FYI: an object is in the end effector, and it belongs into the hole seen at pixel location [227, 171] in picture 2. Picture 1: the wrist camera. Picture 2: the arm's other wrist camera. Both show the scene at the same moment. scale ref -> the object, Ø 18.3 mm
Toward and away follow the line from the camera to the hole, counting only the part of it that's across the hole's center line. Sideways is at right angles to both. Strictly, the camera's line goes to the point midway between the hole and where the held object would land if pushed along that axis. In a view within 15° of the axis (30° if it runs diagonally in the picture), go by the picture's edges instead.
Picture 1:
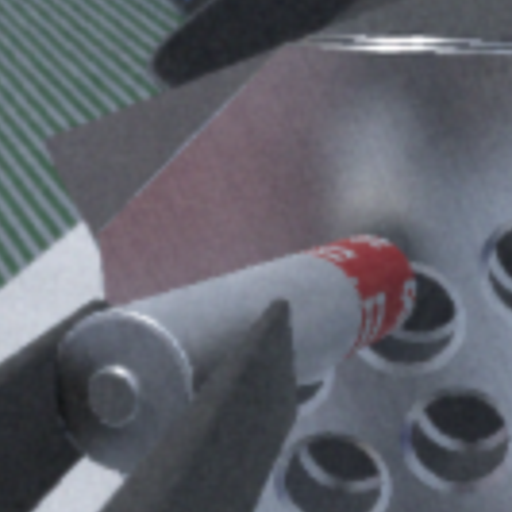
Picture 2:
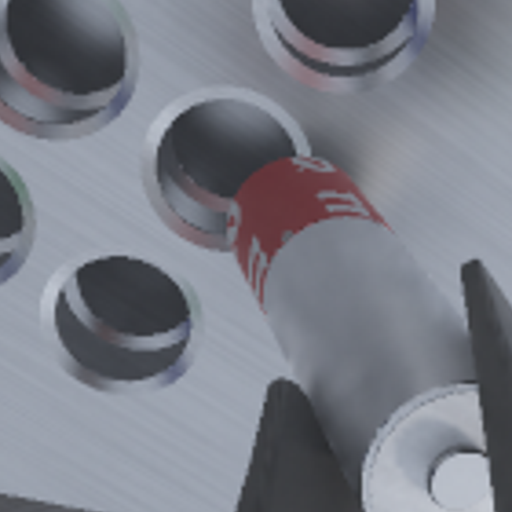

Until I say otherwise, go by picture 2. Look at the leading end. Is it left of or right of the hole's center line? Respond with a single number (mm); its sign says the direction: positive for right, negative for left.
10.3
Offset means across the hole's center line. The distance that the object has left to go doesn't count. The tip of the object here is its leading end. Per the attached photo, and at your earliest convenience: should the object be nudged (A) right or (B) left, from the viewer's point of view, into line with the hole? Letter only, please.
B
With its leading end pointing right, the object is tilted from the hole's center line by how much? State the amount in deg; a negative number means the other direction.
-15.4
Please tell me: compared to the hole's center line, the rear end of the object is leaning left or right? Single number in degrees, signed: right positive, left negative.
15.4
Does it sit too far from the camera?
Yes.
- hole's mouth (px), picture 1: (405, 319)
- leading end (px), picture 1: (368, 286)
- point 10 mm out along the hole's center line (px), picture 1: (396, 341)
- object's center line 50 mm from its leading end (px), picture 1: (201, 358)
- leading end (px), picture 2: (296, 223)
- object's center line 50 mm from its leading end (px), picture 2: (408, 397)
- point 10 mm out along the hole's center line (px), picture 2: (219, 195)
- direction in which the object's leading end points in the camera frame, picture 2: [-0.27, -0.43, 0.86]
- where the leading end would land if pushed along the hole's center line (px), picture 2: (298, 205)
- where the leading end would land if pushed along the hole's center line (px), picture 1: (375, 273)
